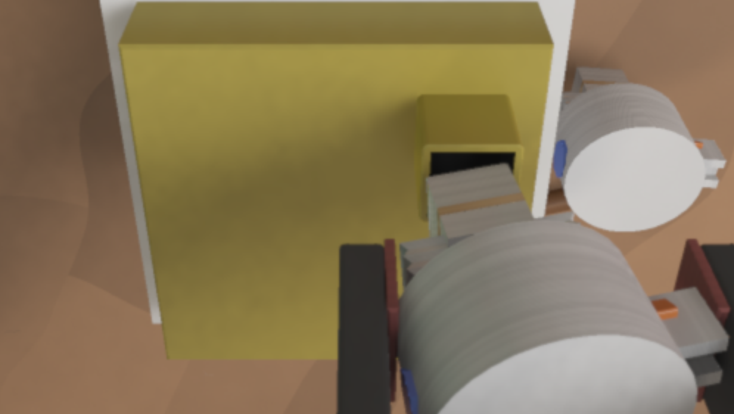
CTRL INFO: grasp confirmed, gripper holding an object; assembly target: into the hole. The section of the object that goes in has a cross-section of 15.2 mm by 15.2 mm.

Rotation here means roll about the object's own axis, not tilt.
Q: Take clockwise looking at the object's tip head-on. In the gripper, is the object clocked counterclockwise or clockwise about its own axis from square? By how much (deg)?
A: Clockwise, 5°
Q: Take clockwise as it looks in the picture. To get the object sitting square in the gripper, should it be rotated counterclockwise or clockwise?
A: Clockwise
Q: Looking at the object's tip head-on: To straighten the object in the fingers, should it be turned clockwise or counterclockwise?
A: Counterclockwise
